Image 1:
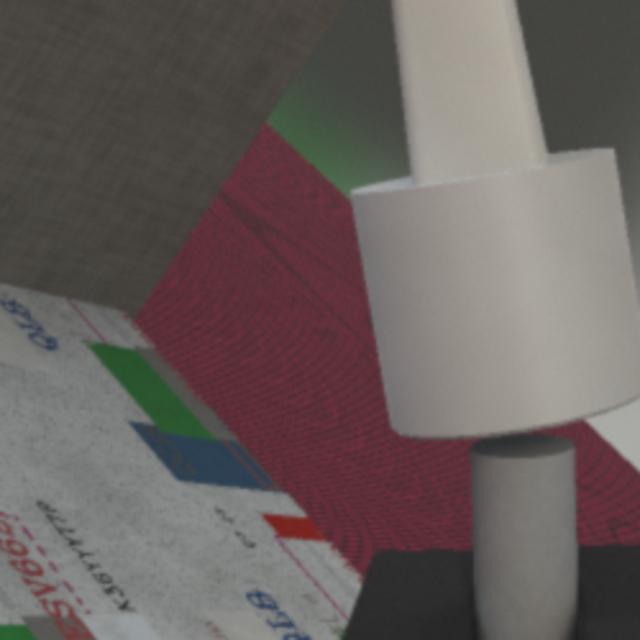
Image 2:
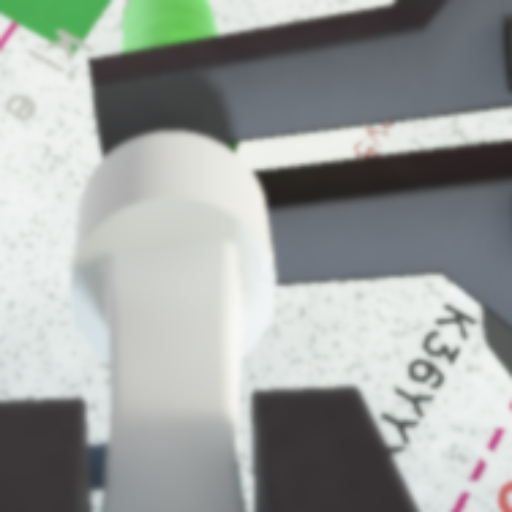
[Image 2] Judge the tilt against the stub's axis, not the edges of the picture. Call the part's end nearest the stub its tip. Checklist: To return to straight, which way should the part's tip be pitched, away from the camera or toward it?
The tip should be pitched 7.7° away from the camera.
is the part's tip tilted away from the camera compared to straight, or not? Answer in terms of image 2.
no
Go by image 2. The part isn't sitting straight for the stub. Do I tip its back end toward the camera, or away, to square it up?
Toward
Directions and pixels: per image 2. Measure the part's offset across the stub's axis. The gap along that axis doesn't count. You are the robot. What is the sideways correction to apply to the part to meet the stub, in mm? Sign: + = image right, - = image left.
+1.3 mm
